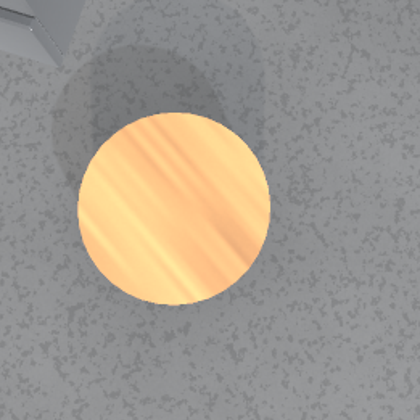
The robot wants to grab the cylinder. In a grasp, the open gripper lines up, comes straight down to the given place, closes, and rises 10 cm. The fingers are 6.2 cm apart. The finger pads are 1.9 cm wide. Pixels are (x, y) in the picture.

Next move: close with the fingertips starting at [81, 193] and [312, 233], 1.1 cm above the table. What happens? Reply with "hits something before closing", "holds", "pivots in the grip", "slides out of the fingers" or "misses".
holds
